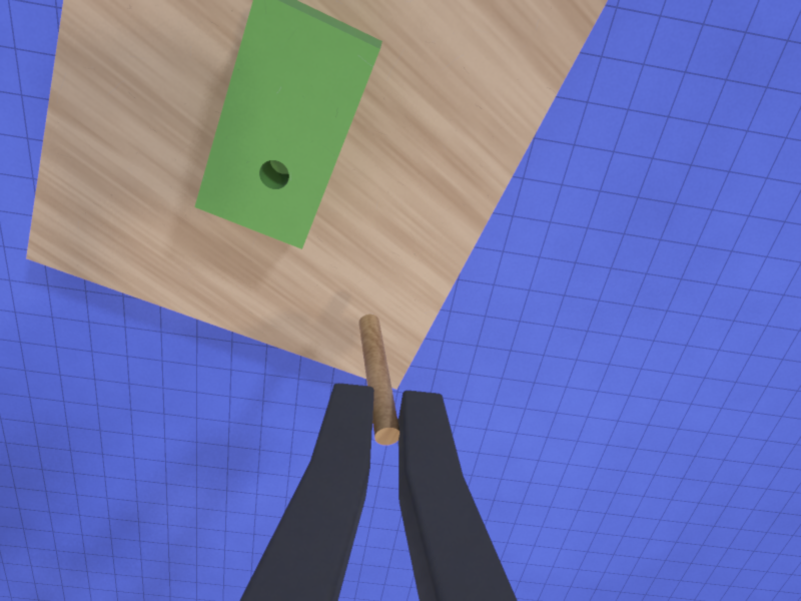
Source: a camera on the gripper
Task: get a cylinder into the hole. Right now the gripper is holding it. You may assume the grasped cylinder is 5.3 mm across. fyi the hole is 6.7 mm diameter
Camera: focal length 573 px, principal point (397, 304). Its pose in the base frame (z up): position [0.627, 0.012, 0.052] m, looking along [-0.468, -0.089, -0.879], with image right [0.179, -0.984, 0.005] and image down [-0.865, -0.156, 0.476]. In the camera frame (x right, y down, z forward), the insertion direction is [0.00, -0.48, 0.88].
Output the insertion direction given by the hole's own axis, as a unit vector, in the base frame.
[0.00, 0.00, -1.00]
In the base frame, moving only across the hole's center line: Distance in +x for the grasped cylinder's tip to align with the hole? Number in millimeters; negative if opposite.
33
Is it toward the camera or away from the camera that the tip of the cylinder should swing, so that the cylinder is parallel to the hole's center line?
Away
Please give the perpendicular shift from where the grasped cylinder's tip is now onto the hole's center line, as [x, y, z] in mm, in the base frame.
[33.1, 27.0, 0.0]
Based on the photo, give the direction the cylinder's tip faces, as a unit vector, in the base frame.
[0.10, 0.16, -0.98]
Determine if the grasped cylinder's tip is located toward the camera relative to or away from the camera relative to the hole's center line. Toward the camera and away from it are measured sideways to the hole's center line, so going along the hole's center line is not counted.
Away
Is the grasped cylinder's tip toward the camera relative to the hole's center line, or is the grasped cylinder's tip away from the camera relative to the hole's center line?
Away
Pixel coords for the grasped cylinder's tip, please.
(369, 322)
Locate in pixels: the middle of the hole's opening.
(274, 174)
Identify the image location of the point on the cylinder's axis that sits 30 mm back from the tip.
(383, 408)
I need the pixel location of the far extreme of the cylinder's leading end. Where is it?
(366, 330)
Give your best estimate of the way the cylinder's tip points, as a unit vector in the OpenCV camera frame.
[-0.14, -0.58, 0.80]
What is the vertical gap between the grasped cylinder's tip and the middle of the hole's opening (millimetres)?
2 mm
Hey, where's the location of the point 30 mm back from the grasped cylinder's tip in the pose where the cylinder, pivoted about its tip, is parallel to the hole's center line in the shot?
(363, 395)
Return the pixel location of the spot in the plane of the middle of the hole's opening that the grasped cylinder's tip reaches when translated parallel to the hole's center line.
(369, 318)
